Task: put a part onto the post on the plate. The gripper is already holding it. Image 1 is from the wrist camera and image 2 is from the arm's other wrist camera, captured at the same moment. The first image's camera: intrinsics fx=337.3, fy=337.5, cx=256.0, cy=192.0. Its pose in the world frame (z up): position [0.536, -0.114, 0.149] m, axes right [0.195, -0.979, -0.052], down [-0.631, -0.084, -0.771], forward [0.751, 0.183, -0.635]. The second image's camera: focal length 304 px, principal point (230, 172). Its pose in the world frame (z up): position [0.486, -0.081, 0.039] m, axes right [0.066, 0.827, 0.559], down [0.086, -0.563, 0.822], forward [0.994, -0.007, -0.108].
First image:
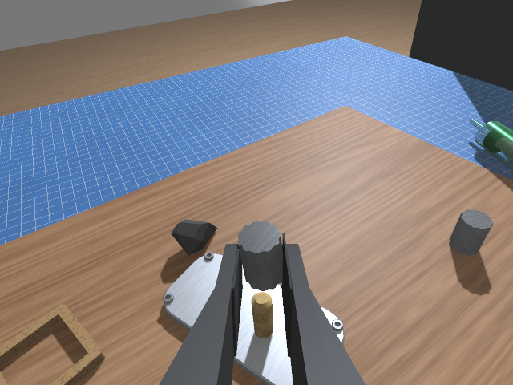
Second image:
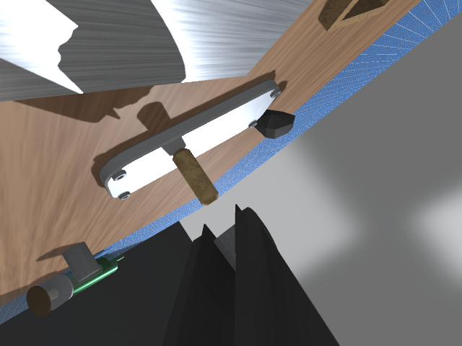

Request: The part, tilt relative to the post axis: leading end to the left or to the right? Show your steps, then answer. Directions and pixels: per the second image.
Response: Leading end at (227, 229)
10 mm back along its center line: (242, 249)
If it were straight, that would be at (241, 250)
The difference has a component of 1.3 px to the right
At about 2.45 px/mm, that's 1.3 / 2.45 = 0.5 mm
Its tail end leans asin(0.5 / 10) = 3° that way, so its leading end points to the left
=> left

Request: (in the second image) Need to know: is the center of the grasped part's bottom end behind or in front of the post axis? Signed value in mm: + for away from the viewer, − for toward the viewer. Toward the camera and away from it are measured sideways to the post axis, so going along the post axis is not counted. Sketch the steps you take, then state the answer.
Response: The second image: leading end at (227, 229), post at (212, 202)
The first image: leading end at (264, 274), post at (261, 298)
Let g be the gap along the axis, d the offset away from the second image's camera, and s the offset to the right in the second image
s ≈ -1.0 mm
In the second image it looks 12.9 mm out along the axis: 1.0 g + 0.06 d = 12.9
In the first image it looks 8.7 mm out along the axis: 0.55 g + 0.78 d + 0.3 s = 8.7
Solving: g = 12.7 mm, d = 2.6 mm
=> 2.6
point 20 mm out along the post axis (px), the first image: (259, 266)
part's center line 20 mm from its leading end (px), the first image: (259, 237)
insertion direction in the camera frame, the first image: [0.05, 0.77, 0.63]
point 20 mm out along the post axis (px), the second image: (240, 243)
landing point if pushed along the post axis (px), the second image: (210, 204)
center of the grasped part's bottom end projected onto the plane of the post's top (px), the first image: (265, 293)
